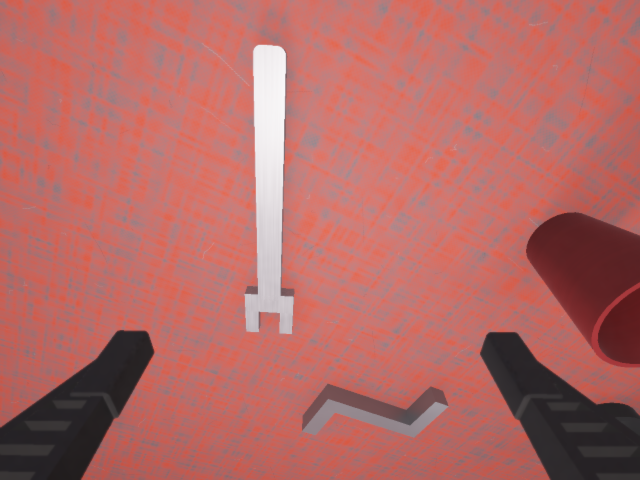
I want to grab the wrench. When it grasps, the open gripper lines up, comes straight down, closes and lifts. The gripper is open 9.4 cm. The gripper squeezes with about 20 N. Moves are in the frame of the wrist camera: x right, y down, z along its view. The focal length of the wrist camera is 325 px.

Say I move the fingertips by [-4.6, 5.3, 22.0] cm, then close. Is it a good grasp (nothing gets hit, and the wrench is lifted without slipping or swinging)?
No.
